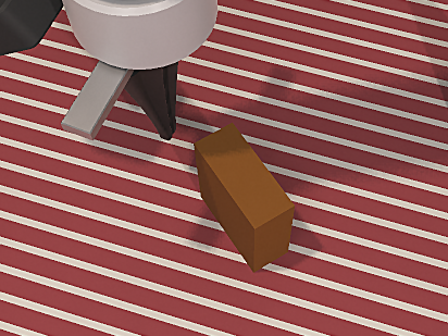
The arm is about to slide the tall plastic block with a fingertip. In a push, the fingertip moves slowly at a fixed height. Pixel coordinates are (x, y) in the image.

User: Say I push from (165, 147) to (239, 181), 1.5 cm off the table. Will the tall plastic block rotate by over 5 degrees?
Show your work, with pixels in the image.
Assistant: In the image, it goes mostly right.
The center of mass is at (243, 200). Projected to the push's height, it's at (243, 213).
The push's line passes above the center of mass.
Pushing right, above the center of mass, turns it clockwise.
Answer: Yes
